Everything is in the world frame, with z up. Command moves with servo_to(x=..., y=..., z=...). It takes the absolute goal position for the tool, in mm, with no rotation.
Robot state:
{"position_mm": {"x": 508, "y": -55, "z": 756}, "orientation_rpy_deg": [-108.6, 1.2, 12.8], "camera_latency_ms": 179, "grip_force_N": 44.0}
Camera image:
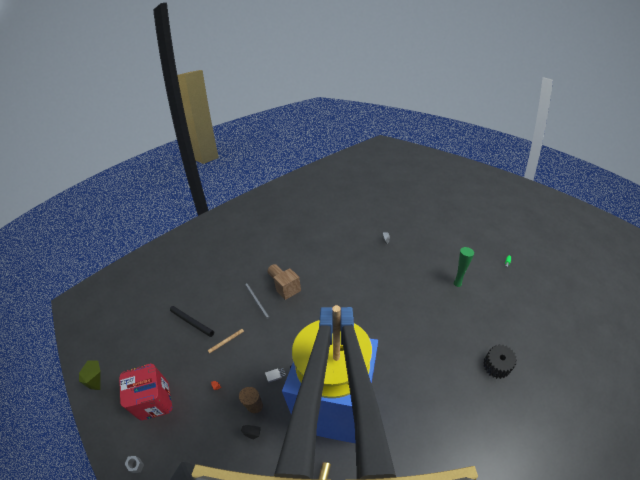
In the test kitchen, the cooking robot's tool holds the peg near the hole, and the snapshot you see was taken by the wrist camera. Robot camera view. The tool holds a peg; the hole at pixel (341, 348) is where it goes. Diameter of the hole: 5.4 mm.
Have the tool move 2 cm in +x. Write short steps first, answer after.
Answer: Now at {"x": 508, "y": -55, "z": 756}
Move by {"x": 20, "y": 0, "z": 0}
x: 508 + 20 = 528
y: -55 + 0 = -55
z: 756 + 0 = 756
Final answer: servo_to(x=528, y=-55, z=756)
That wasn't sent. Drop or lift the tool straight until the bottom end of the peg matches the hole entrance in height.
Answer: servo_to(x=508, y=-55, z=754)
